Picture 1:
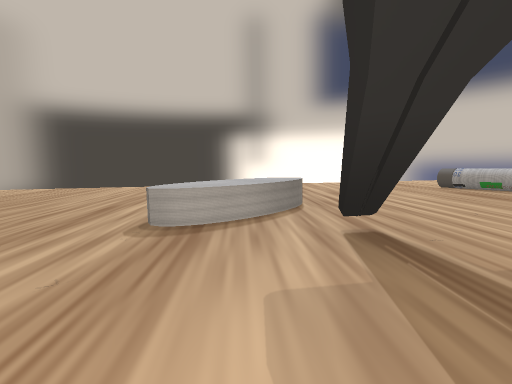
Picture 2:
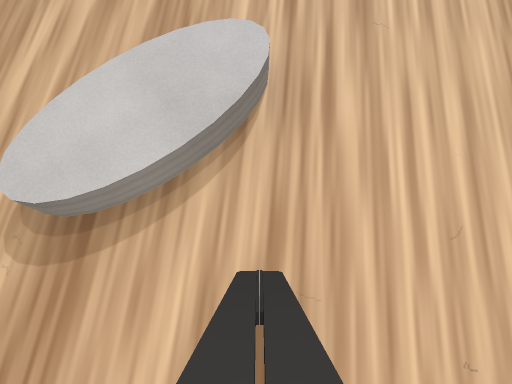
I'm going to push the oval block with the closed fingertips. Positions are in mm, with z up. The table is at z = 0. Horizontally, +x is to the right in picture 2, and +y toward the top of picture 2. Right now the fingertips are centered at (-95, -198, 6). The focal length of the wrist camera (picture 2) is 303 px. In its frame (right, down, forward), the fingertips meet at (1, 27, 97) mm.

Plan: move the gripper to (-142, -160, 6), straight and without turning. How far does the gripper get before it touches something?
About 47 mm

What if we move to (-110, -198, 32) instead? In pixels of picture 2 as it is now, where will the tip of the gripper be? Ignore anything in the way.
(194, 268)

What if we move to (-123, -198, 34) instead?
(135, 267)
